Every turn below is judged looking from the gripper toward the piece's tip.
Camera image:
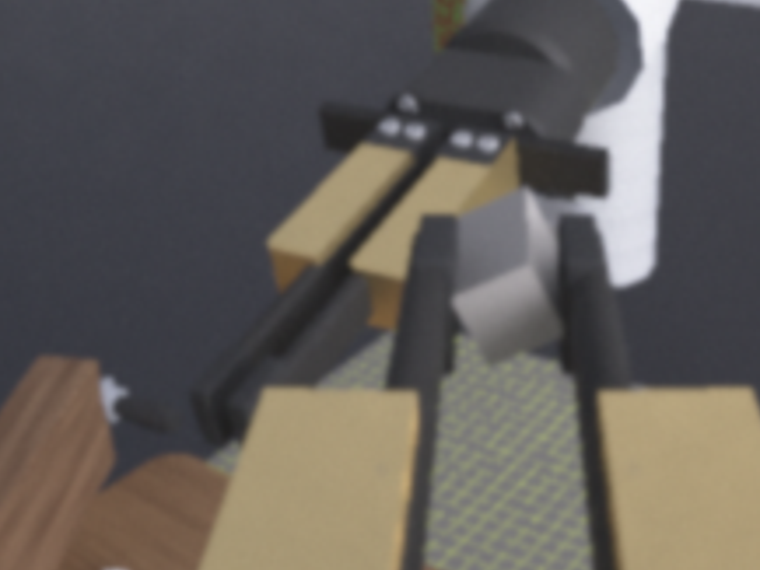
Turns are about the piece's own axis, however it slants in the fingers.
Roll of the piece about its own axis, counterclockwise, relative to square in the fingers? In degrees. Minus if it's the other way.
26
